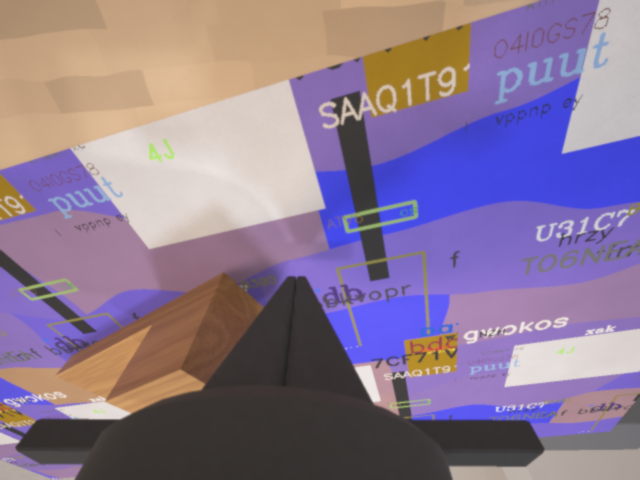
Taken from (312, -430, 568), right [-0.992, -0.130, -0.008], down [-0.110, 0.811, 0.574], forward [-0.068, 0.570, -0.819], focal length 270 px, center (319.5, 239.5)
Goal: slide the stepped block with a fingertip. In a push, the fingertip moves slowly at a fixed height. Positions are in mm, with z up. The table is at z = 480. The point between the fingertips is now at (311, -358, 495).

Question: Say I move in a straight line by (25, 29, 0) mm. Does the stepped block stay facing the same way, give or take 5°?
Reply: Yes

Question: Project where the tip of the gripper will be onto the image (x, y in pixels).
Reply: (232, 326)
